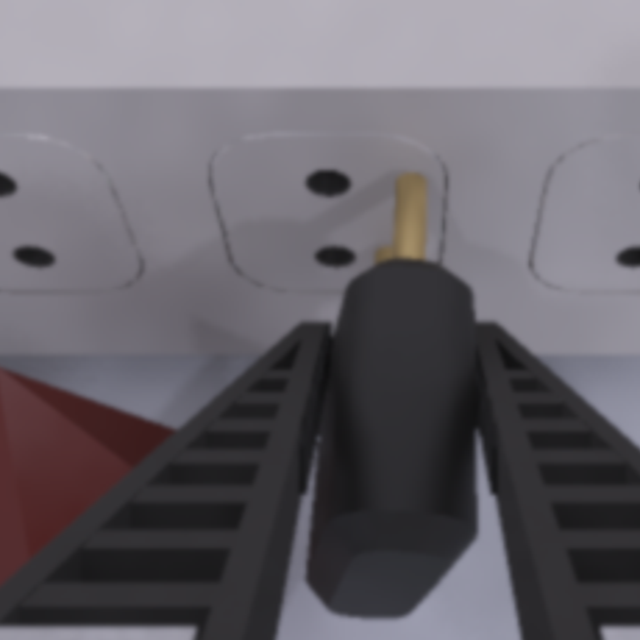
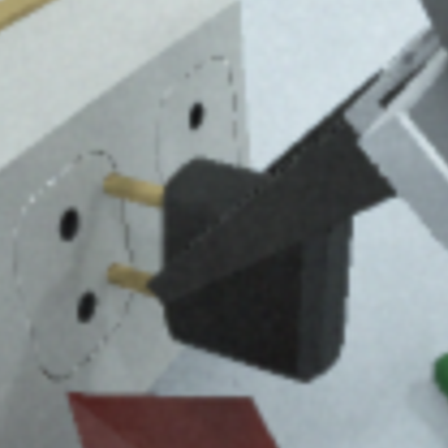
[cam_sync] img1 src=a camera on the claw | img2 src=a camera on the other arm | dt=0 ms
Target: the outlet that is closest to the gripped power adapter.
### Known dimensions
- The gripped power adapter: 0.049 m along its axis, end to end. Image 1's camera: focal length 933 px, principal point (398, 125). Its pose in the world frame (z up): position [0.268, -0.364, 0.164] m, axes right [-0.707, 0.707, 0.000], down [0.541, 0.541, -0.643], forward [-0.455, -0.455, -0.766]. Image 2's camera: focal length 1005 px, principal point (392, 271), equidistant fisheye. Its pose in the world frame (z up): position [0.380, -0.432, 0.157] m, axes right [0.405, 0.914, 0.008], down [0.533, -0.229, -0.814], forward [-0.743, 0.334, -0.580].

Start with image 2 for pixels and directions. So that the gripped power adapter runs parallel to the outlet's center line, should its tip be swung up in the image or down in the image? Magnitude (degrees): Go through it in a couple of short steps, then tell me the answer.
Tip at (109, 229)
30 mm back along its center line: (242, 267)
If it were straight, that would be at (244, 261)
The difference has a component of 5.8 px down in the image
At about 5.55 px/mm, that's 5.8 / 5.55 = 1.0 mm
Its tail end leans asin(1.0 / 30) = 2° that way, so its tip points up in the image
=> 2° down
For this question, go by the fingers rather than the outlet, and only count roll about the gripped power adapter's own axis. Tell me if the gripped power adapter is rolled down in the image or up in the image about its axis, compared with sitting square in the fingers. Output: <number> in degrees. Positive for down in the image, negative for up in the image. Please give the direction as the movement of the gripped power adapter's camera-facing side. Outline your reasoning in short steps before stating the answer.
Across its tip, its midline runs from (107, 173) to (111, 282)
Square in the fingers, that would run from (101, 177) to (117, 277)
So it's rolled about 10° up in the image
=> -10
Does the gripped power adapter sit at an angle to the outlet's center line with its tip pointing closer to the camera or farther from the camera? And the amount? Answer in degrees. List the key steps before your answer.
If it were straight, the gripped power adapter would be seen about 57° from end-on
It's seen about 56° from end-on
Its tail end leans 57 - 56 = 1° closer to the camera, so its tip points farther from the camera
=> 1° farther
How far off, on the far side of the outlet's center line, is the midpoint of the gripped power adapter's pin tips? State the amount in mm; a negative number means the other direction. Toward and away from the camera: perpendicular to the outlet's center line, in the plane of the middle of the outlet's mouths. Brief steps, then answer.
Image 2: tip at (109, 229), outlet at (78, 267)
Image 1: tip at (399, 217), outlet at (332, 222)
Let g be the gap along the axis, d the offset away from image 2's camera, and s the offset downward in image 2
s ≈ -8.6 mm
In image 2 it looks 4.0 mm out along the axis: 0.83 g + 0.56 d + 0.02 s = 4.0
In image 1 it looks 9.6 mm across the axis (right is positive): 0.82 d - 0.58 s = 9.6
Solving: g = 1.2 mm, d = 5.6 mm
=> 5.6
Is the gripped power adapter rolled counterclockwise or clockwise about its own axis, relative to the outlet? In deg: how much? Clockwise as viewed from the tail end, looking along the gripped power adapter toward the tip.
10° clockwise
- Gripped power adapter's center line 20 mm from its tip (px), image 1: (394, 346)
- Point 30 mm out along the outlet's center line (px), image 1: (321, 420)
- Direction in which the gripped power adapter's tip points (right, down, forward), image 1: [0.04, -0.77, 0.63]
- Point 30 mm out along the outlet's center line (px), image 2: (214, 303)
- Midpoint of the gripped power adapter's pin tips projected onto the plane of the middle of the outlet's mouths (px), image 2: (105, 228)
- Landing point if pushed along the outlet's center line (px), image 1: (399, 211)
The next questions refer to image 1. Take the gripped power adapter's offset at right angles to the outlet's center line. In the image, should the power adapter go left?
Yes
